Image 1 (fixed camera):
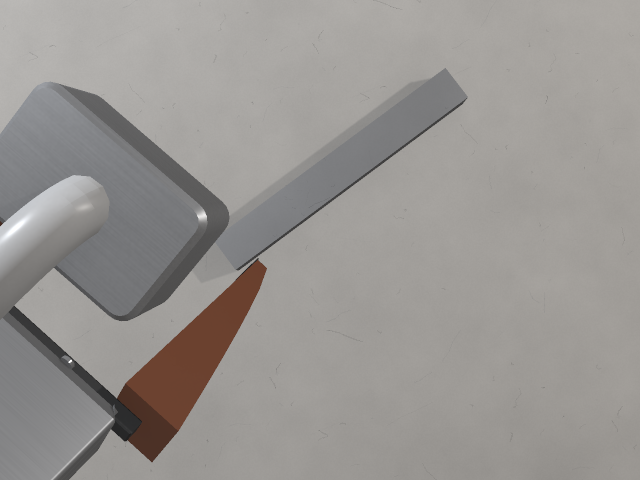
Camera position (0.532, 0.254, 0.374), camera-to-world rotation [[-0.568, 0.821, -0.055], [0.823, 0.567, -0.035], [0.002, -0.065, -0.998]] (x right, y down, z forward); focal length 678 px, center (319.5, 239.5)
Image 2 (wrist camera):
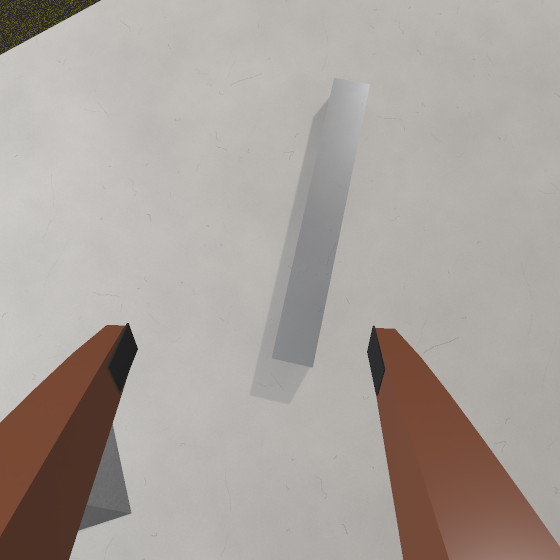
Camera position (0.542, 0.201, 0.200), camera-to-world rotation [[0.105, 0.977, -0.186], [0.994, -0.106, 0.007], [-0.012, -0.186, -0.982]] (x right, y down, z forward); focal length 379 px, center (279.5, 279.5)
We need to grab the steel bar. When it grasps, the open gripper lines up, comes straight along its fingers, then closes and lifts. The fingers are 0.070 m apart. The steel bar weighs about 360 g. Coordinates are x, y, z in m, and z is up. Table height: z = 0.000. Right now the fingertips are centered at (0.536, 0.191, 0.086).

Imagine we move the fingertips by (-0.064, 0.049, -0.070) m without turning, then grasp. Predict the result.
It's held firmly, and lifts cleanly.

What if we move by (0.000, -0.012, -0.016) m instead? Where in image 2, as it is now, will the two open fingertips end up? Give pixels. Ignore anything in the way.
(115, 341) and (322, 344)

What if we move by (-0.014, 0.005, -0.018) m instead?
(165, 295) and (365, 297)
